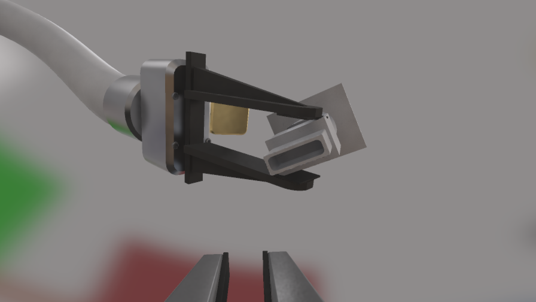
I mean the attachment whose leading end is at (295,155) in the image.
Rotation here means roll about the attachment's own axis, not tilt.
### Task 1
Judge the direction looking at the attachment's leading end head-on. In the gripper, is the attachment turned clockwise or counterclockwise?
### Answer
Counterclockwise

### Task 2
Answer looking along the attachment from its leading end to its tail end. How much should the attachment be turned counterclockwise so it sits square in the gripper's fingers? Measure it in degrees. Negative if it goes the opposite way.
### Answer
-29

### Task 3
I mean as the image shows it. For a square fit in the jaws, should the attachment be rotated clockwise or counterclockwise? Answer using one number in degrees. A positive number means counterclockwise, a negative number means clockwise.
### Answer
-29
